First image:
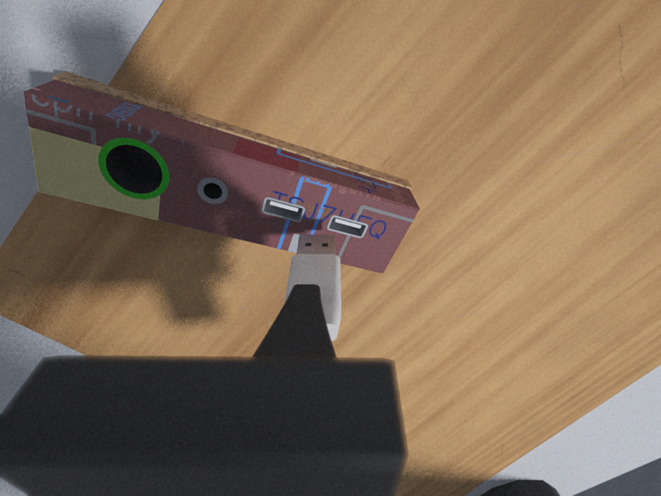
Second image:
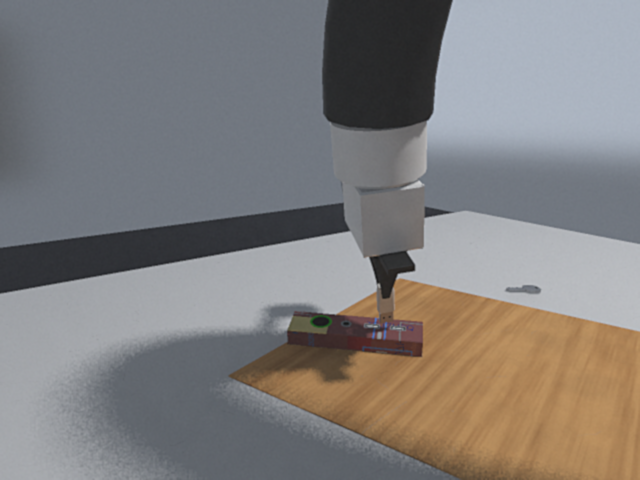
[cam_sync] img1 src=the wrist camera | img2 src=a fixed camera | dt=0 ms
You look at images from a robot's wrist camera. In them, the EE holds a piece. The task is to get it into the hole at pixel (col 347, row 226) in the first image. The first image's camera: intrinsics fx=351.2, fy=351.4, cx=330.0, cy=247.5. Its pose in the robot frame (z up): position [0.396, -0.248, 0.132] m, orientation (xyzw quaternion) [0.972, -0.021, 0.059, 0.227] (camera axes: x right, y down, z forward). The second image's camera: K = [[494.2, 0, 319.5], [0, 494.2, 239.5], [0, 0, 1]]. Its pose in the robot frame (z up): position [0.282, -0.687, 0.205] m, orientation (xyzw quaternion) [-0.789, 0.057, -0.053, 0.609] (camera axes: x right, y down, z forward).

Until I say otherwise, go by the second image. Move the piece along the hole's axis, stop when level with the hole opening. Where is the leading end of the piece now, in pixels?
(385, 329)
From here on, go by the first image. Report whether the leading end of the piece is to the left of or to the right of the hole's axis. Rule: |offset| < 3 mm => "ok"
Left
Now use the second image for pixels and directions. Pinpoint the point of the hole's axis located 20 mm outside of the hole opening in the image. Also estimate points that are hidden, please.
(399, 309)
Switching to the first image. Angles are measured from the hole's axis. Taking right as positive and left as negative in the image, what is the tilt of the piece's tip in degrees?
4°
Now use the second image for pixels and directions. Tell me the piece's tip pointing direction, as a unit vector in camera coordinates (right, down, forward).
[0.09, 0.88, 0.46]
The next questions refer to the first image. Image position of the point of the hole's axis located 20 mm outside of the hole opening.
(354, 262)
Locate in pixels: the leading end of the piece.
(317, 239)
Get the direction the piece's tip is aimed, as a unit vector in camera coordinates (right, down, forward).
[0.01, -0.62, 0.78]
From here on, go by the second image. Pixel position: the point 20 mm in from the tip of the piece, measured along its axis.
(385, 302)
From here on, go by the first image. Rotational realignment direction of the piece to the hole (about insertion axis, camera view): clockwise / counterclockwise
clockwise
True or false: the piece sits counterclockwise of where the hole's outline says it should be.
True.
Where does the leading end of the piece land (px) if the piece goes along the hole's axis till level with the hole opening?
(316, 225)
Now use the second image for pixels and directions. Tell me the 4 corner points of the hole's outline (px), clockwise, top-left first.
(391, 326), (405, 327), (405, 330), (390, 329)
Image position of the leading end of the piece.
(386, 321)
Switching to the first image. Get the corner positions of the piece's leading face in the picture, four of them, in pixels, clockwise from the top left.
(299, 233), (335, 234), (335, 245), (299, 244)
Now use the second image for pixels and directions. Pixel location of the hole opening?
(398, 328)
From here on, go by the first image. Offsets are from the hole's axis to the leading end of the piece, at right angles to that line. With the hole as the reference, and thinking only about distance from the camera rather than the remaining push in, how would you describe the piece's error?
Closer to the camera than the target
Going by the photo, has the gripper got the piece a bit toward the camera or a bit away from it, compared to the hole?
A bit toward the camera, 2.1 mm.
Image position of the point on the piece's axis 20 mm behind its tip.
(314, 281)
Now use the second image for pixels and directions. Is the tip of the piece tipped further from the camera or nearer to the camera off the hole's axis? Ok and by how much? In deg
Further, 3°
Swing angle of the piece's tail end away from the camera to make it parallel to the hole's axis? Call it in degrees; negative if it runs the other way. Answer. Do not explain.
3
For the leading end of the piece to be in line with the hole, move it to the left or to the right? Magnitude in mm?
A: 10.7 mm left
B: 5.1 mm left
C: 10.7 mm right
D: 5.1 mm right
C
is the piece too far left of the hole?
yes
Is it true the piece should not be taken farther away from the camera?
No
